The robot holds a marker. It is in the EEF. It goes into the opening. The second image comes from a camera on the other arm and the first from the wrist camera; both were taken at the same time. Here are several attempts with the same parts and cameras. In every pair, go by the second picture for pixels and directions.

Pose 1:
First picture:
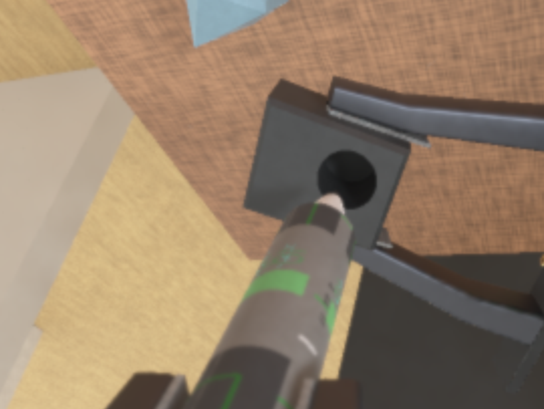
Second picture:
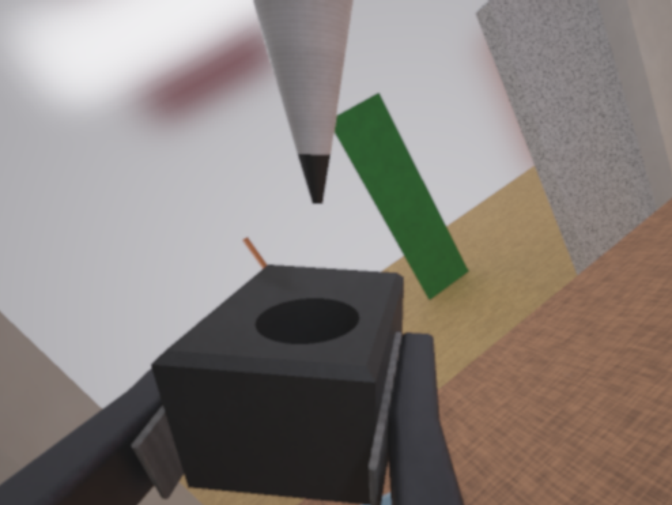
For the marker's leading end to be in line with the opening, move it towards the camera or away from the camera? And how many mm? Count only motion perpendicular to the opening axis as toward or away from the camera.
1.9 mm towards
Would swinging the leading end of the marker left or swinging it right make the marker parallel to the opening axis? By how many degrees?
0 degrees
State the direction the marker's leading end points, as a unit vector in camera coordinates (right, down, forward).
[-0.02, 0.92, 0.40]

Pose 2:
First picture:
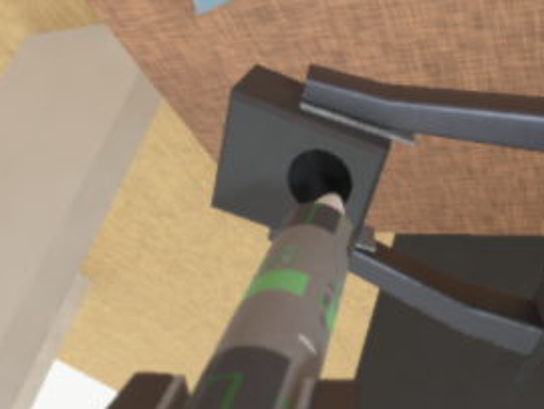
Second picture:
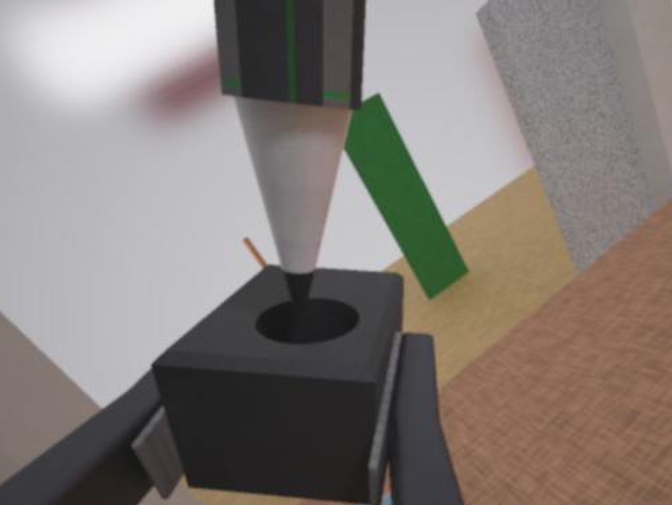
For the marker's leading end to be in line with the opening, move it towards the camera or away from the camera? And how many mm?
4.9 mm away
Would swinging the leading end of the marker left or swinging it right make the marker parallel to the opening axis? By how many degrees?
4 degrees right
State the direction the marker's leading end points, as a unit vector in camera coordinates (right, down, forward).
[-0.10, 0.88, 0.46]

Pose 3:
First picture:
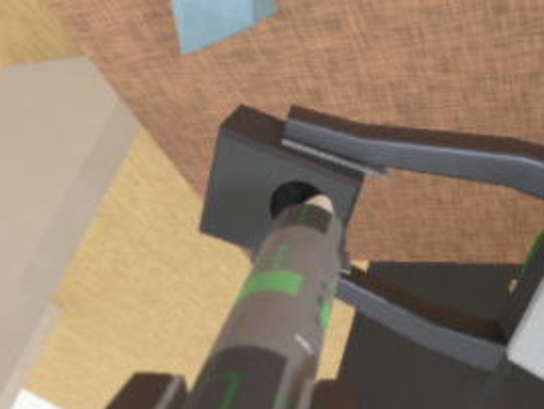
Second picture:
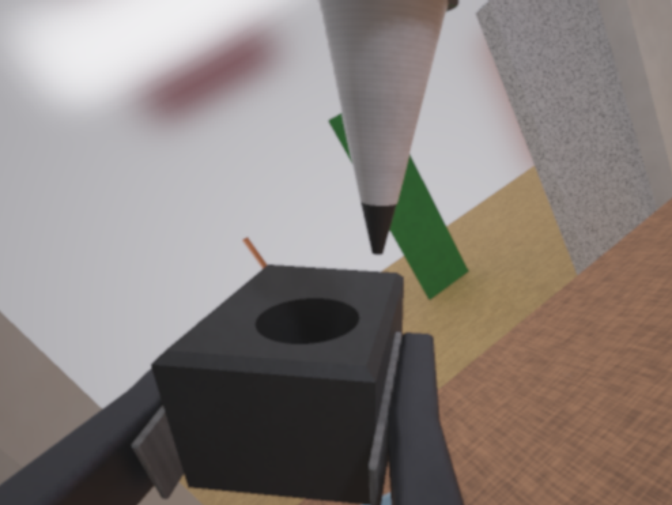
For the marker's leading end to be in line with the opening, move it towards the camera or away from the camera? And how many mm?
8.9 mm away
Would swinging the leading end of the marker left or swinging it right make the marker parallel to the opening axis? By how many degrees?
1 degree right
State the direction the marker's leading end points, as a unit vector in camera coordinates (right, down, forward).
[-0.06, 0.88, 0.46]

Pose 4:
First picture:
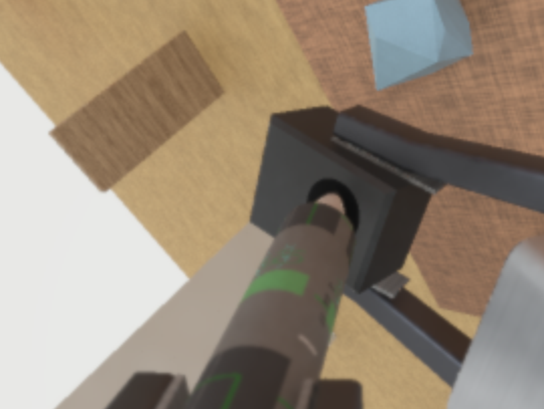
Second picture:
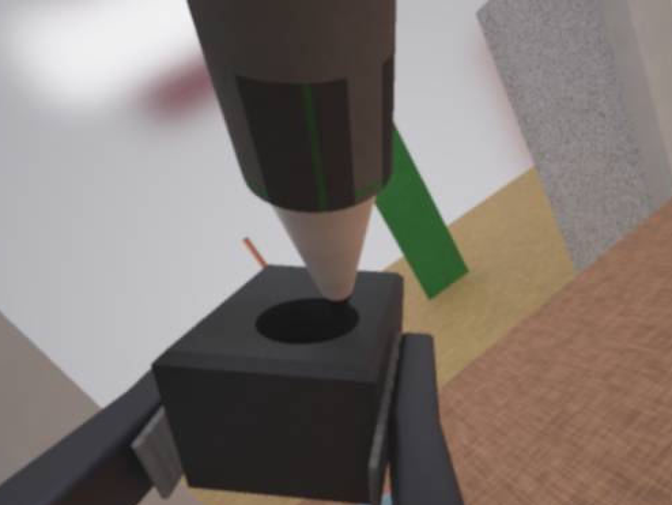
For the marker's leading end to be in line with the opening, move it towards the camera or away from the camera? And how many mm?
1.7 mm away
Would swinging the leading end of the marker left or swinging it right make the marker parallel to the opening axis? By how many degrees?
4 degrees left
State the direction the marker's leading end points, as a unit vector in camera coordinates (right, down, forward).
[-0.06, 0.57, 0.82]

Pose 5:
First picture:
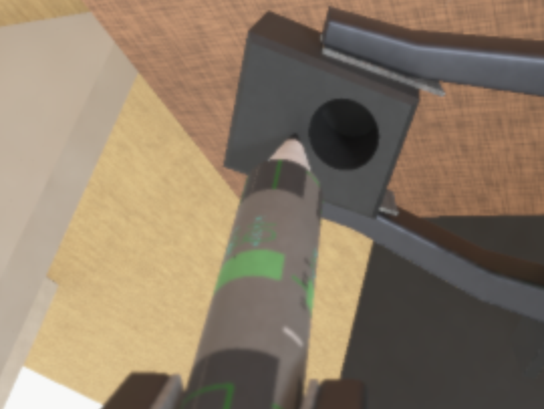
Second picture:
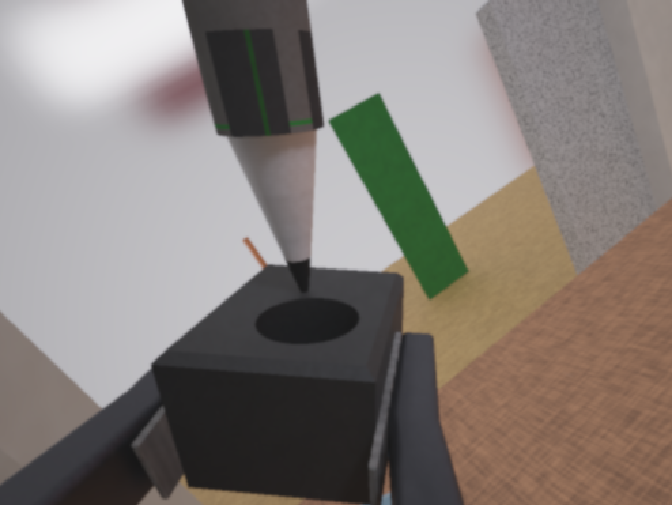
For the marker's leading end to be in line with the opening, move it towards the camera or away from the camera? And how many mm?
12.3 mm towards
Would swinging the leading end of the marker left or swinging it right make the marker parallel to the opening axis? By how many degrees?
5 degrees left
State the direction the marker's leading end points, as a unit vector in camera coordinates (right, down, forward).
[0.04, 0.85, 0.53]
